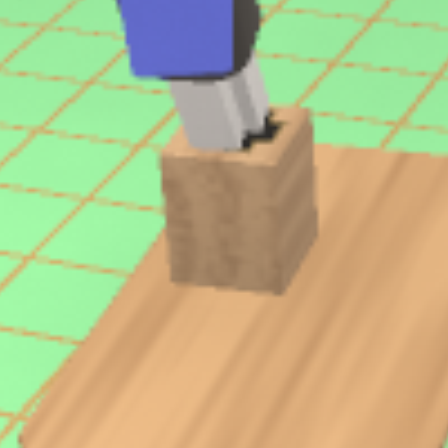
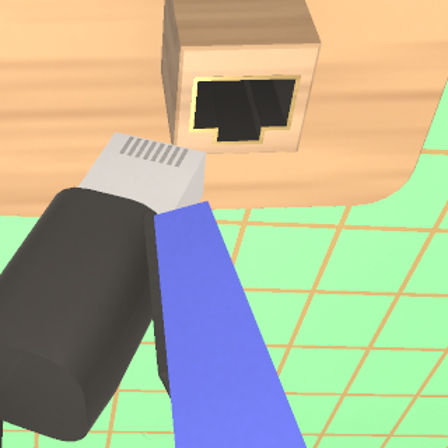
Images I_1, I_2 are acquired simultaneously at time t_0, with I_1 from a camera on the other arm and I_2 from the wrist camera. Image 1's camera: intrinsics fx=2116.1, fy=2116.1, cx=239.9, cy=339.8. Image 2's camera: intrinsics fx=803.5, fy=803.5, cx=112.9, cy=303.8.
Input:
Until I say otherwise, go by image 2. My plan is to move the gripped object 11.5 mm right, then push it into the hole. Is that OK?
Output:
No. Tilt the gripped object's back end 24.4° right and 6.6° away from the camera, pivoting on its leading end. Roll it 2.3° clockwise, as seen from its back end. Then make that move, and slide it straight in.
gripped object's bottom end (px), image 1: (225, 115)
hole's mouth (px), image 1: (236, 128)
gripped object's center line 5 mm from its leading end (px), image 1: (217, 91)
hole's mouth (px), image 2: (243, 104)
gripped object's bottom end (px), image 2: (160, 162)
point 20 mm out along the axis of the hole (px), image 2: (269, 211)
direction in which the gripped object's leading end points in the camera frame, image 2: [0.39, -0.70, 0.61]
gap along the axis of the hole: 7.7 mm
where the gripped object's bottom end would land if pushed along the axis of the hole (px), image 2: (155, 124)
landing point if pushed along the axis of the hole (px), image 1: (229, 167)
